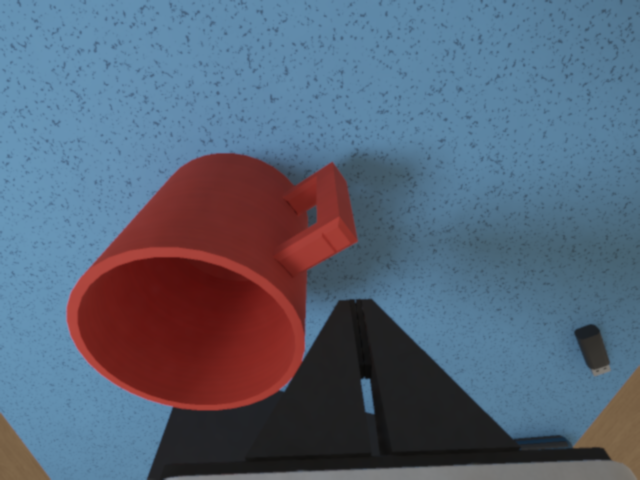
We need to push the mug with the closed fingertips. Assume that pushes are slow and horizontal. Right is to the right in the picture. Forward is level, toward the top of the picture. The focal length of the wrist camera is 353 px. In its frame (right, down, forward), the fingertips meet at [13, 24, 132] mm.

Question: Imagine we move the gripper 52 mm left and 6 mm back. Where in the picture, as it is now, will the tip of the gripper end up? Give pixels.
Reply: [218, 318]

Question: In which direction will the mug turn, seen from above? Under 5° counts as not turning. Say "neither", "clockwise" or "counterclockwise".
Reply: neither

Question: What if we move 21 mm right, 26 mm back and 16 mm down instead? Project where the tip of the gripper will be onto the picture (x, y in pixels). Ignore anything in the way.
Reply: [394, 321]

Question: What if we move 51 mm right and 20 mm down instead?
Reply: [470, 271]

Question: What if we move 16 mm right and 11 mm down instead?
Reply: [392, 285]

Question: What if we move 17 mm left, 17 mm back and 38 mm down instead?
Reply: [311, 277]
